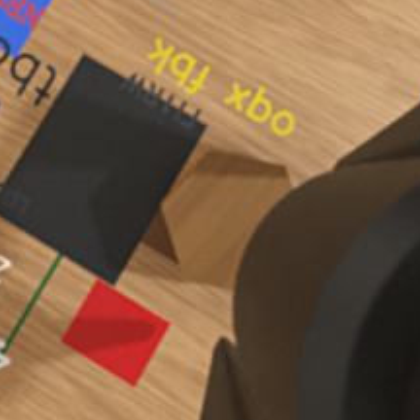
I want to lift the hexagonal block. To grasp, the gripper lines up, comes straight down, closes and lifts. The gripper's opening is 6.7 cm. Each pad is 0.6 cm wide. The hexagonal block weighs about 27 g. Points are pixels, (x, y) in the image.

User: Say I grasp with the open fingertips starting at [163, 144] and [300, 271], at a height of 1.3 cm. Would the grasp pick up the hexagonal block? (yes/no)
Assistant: yes
